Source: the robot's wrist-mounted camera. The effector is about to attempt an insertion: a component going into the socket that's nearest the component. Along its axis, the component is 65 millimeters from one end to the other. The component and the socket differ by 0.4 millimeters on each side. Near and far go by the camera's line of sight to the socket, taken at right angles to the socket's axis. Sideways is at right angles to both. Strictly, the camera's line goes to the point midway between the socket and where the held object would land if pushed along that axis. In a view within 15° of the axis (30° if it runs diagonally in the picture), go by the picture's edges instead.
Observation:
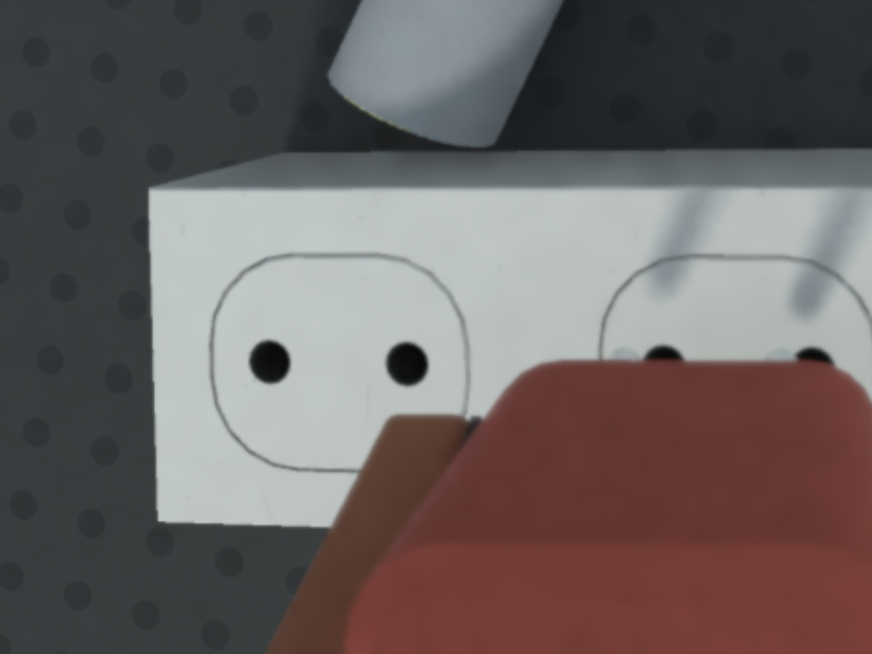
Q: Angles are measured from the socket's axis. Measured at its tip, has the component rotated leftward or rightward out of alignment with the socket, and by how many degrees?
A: Leftward, 6°

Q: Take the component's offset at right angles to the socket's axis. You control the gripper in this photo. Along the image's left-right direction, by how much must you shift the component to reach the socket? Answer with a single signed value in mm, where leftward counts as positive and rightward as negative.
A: -4.0 mm
